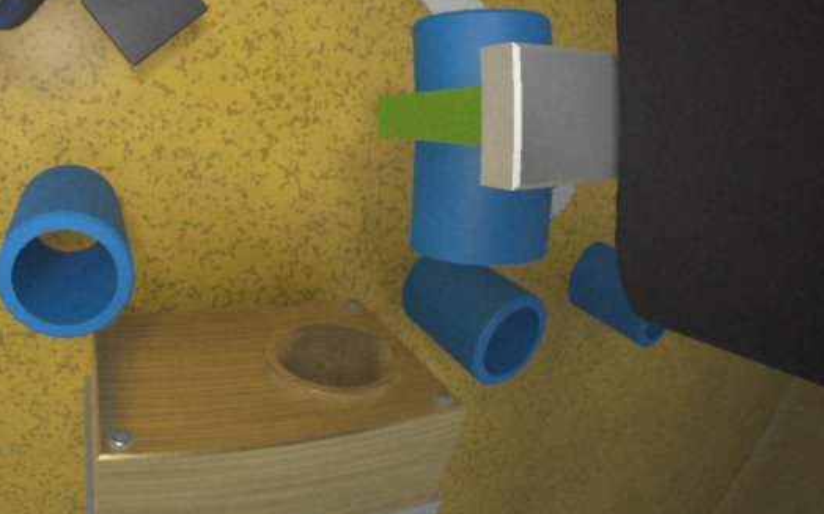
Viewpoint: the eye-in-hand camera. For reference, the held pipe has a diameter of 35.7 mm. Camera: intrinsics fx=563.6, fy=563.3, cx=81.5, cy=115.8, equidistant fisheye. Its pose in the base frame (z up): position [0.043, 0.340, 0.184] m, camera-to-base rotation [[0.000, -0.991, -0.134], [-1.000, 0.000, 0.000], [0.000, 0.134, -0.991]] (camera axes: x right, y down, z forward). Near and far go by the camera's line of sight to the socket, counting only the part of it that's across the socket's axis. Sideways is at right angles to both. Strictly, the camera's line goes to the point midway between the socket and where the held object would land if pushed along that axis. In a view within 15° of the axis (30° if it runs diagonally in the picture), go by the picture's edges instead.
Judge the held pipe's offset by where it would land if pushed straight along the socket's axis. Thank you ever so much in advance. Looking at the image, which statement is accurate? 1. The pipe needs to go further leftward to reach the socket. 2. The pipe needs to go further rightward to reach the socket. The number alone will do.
1
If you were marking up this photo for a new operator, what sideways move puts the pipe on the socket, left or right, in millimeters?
Left, 33.6 mm
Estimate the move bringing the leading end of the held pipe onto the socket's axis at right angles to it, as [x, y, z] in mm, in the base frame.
[0.0, 20.2, -29.6]
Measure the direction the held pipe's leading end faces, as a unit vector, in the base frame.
[-0.99, 0.00, 0.13]
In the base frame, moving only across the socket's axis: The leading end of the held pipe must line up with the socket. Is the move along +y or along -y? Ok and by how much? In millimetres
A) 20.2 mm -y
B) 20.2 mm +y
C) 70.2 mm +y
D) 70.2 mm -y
B
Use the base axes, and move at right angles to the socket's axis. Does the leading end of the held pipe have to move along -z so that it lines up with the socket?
Yes
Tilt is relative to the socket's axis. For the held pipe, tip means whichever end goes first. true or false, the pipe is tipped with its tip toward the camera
true
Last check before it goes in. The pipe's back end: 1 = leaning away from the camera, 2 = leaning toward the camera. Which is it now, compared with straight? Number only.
1
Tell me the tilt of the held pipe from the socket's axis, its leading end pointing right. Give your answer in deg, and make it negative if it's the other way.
4
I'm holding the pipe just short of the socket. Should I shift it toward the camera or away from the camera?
I should shift it away from the camera.
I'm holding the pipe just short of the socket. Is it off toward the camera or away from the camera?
It's off toward the camera.
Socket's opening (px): (334, 352)
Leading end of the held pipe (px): (478, 247)
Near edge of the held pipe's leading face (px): (483, 265)
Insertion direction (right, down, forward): [0.00, 0.99, 0.13]
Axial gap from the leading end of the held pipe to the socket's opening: 42.4 mm
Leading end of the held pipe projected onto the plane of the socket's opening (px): (440, 395)
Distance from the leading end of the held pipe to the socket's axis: 35.9 mm
